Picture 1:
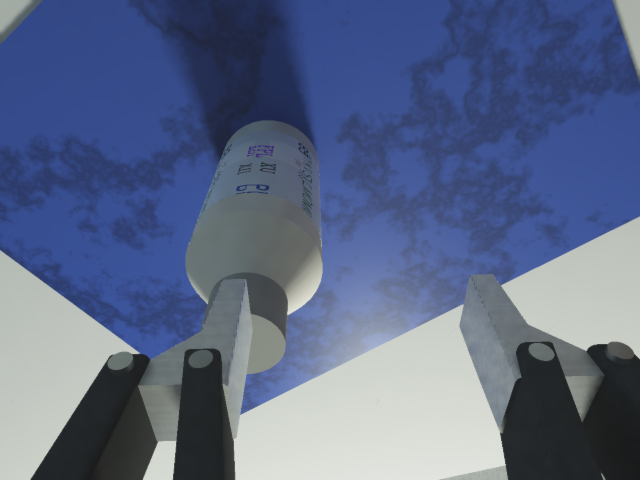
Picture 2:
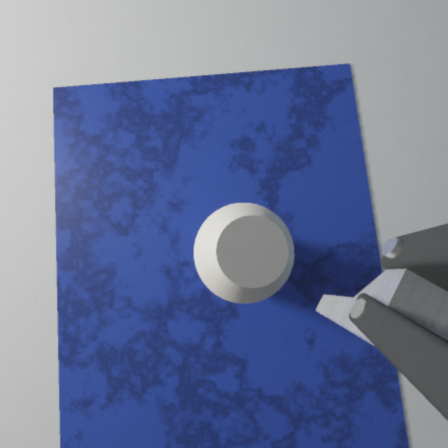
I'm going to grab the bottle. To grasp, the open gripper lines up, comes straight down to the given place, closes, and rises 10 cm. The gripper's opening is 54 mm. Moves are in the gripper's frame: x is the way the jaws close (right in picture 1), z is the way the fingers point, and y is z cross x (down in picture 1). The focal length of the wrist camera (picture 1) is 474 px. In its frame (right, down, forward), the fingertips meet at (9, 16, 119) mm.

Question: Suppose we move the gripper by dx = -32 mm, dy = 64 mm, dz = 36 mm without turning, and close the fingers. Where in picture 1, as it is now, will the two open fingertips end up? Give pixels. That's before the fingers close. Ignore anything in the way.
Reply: (191, 368) and (330, 365)

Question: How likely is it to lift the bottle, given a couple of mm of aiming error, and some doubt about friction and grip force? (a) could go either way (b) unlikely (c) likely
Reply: b

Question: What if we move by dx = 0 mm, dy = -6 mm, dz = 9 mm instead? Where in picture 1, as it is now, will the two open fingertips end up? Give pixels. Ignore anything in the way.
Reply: (251, 264) and (458, 260)

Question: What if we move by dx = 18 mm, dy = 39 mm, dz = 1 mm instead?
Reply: (322, 401) and (502, 397)

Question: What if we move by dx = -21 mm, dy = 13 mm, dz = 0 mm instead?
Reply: (175, 344) and (378, 340)

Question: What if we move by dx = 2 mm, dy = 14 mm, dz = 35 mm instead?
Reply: (269, 266) and (433, 263)

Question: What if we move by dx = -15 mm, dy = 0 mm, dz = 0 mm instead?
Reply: (191, 307) and (406, 303)

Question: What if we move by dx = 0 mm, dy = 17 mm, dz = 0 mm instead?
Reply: (255, 354) and (454, 350)

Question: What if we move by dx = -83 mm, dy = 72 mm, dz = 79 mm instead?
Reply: (105, 311) and (219, 309)
